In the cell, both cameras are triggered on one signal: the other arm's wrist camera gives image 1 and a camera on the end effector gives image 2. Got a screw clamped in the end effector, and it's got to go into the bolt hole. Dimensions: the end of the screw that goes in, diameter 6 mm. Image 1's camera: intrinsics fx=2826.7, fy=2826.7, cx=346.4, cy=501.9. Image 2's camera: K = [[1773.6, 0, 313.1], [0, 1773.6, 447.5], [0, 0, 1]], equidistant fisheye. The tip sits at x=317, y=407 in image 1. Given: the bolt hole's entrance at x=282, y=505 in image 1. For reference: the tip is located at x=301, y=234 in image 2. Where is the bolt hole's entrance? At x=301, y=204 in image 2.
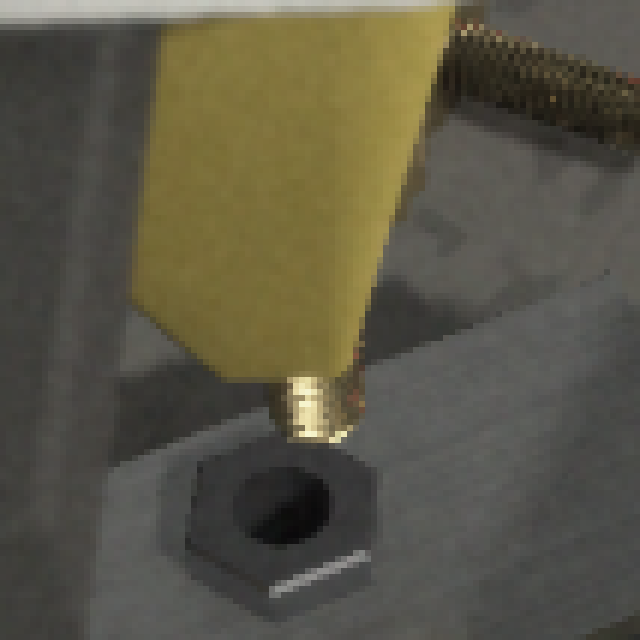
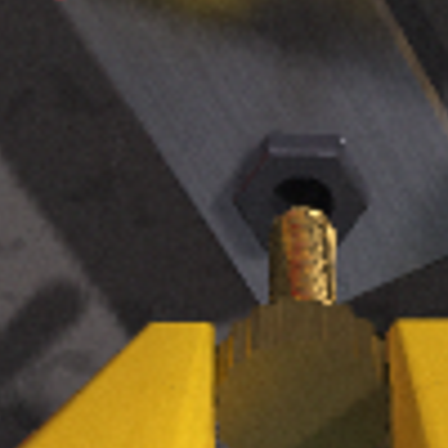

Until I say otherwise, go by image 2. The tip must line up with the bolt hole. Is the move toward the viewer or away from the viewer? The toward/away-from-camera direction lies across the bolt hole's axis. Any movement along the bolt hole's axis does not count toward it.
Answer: Away

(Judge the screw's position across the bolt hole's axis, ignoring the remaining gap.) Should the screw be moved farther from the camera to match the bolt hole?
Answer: Yes

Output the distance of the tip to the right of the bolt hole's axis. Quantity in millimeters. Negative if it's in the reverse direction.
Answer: 0

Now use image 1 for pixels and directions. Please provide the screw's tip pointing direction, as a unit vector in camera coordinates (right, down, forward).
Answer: [0.05, 0.59, 0.80]

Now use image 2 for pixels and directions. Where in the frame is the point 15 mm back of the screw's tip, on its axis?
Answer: x=301, y=329

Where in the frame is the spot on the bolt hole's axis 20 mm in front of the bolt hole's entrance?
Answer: x=302, y=322

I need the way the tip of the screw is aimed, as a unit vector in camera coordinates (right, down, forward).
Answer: [-0.01, -0.63, 0.78]

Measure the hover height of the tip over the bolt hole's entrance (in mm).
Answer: 10

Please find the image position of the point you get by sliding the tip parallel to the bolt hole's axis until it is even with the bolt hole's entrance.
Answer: x=301, y=179

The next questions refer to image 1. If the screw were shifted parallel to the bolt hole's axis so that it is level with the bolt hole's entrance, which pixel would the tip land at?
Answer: x=326, y=505
